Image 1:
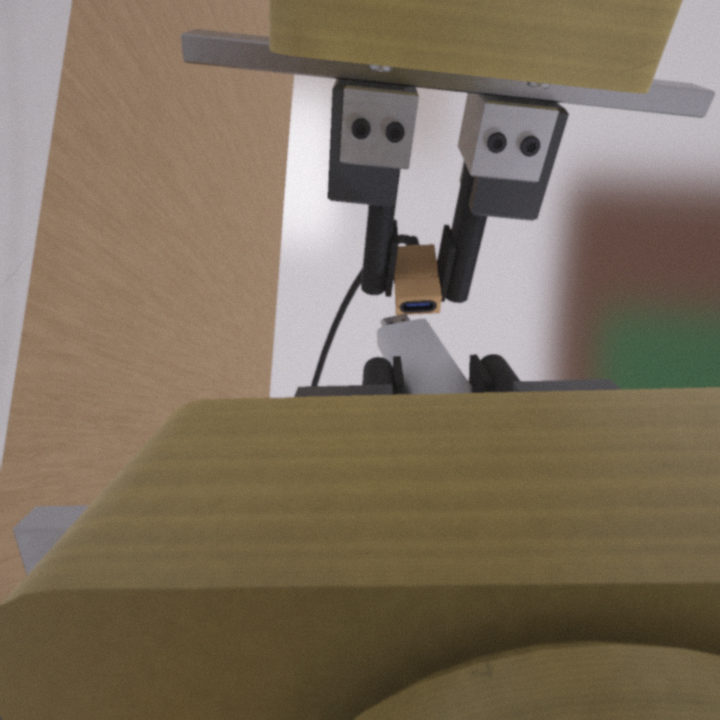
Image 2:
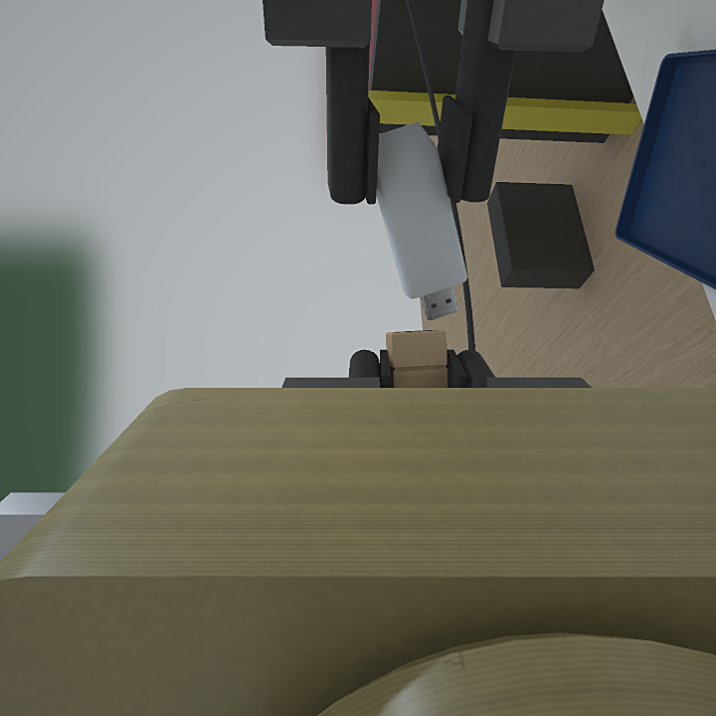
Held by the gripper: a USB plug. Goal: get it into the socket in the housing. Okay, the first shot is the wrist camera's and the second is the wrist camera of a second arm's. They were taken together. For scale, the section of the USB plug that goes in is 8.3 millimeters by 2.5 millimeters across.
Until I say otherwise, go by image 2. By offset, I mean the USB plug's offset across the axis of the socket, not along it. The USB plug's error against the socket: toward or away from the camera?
Away

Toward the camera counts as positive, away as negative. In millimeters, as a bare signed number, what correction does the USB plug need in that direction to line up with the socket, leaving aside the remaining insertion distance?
2.9

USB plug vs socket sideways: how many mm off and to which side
6.7 mm, right

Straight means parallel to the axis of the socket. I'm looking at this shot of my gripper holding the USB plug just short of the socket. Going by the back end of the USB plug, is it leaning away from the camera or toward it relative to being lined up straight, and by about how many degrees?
Toward the camera, 17°

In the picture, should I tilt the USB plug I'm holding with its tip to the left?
Yes

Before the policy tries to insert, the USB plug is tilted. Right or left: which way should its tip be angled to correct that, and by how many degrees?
Left, 12 degrees

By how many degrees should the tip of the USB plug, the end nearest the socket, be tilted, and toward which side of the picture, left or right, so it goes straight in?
12° to the left
